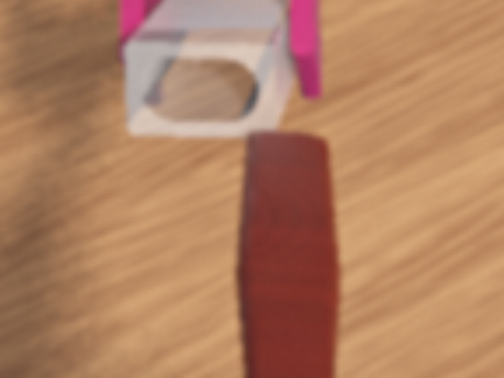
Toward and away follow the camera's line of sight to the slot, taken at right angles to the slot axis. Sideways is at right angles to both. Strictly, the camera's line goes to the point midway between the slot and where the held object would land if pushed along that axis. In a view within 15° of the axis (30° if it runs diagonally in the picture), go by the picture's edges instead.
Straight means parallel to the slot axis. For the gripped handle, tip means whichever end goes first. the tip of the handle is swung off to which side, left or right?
left

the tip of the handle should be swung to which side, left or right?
right

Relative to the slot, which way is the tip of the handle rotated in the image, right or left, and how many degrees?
Left, 6 degrees

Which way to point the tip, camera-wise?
Toward the camera.

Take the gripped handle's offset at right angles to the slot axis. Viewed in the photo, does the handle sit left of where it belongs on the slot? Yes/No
No

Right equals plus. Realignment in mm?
-17.1 mm

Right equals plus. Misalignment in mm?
17.1 mm

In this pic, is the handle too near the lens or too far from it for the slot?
Too far

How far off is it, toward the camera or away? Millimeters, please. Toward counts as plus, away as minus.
-1.4 mm

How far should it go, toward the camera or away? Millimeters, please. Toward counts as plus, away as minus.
+1.4 mm

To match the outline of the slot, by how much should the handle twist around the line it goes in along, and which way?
Anticlockwise, 6°.

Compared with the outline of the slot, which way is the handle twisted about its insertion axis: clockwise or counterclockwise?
It's twisted clockwise.

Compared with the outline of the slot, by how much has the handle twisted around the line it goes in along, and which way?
Clockwise, 6°.
